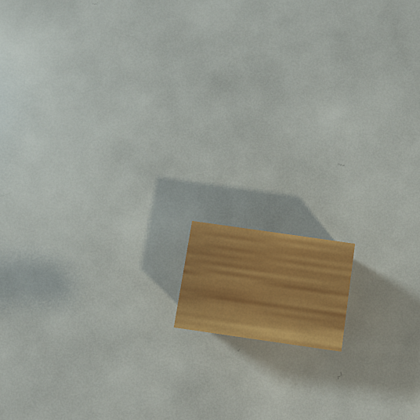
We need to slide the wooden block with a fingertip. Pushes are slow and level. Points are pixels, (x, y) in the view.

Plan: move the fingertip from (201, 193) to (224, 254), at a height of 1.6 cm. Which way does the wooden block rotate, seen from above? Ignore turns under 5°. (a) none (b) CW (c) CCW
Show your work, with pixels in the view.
In the view, it goes mostly down.
The center of mass is at (268, 287).
The push's line passes left of the center of mass.
Pushing down, left of the center of mass, turns it counterclockwise.
Answer: c
